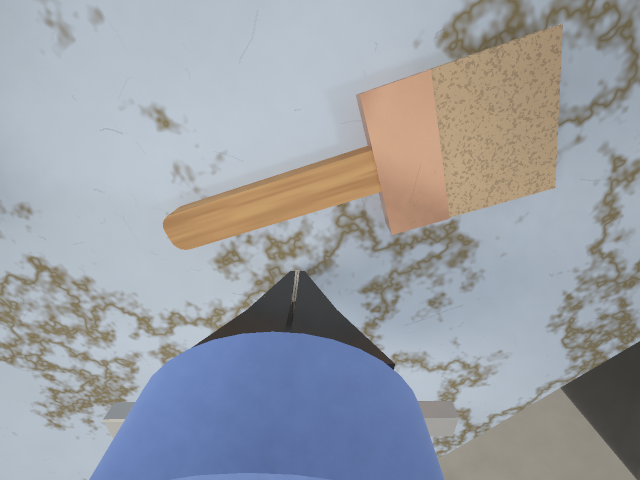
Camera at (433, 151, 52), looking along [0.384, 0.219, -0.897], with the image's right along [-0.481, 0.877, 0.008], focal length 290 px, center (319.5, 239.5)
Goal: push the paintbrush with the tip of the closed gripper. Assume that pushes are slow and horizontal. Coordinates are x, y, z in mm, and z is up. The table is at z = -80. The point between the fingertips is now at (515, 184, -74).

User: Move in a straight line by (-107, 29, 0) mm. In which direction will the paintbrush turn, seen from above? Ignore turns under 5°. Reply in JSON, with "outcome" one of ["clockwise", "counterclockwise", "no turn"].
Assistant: {"outcome": "counterclockwise"}

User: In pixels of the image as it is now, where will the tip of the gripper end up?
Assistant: (481, 117)

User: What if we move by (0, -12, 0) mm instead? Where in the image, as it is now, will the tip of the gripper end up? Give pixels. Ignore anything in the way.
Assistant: (277, 274)

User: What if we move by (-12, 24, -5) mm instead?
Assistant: (348, 279)
